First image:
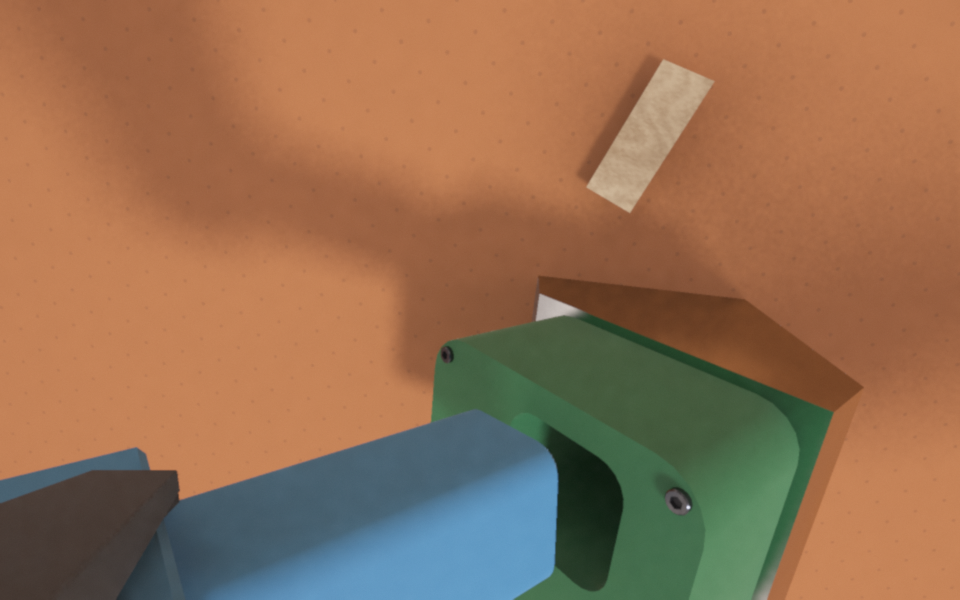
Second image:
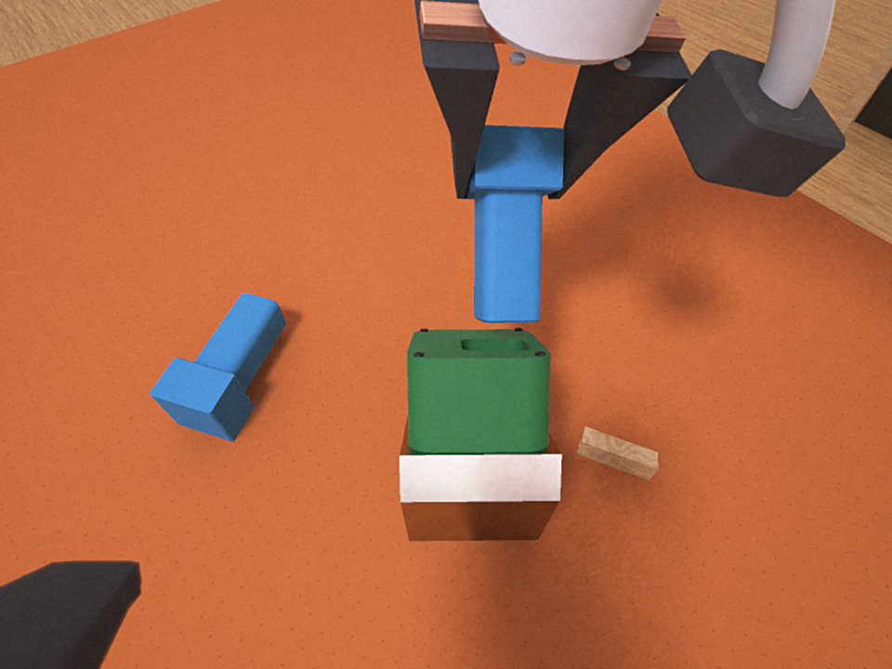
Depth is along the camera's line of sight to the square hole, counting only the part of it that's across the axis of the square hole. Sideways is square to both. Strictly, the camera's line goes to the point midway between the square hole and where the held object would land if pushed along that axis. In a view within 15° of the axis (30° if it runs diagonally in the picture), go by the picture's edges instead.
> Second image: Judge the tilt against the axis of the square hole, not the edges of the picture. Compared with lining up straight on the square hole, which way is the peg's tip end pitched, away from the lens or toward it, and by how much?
Toward the lens, 2°
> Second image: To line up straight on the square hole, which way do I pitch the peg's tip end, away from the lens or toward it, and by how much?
Away from the lens, 2°
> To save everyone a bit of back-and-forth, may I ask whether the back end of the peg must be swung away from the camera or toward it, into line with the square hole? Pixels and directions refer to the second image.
Toward
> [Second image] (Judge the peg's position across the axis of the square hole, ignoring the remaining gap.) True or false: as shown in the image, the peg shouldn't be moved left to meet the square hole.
False
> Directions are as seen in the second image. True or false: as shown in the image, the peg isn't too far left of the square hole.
True
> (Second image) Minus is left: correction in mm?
-5.4 mm
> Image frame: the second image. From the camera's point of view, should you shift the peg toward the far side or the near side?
The near side
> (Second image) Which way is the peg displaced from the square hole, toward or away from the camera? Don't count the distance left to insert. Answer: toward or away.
away
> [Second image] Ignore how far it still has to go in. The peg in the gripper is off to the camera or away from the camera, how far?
Away from the camera, 3.5 mm.
